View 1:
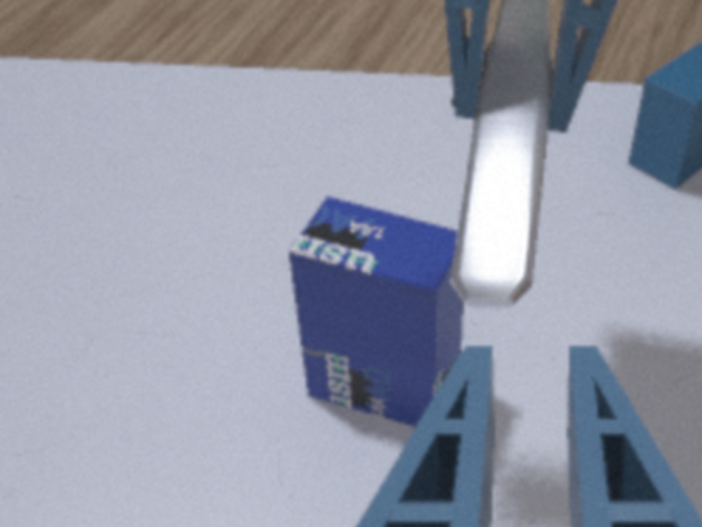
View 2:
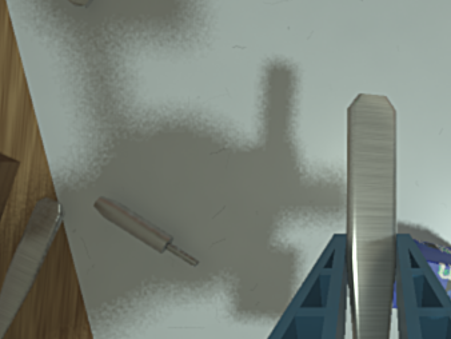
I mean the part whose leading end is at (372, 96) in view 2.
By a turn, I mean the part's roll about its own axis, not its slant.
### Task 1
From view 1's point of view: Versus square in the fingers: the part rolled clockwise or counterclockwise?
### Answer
counterclockwise

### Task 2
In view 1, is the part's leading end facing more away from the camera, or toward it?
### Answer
toward

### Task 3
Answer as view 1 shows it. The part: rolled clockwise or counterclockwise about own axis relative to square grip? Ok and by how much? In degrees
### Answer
14 degrees counterclockwise

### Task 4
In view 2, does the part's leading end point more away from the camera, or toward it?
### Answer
away

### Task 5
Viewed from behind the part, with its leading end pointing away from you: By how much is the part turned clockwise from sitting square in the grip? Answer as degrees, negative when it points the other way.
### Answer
+14
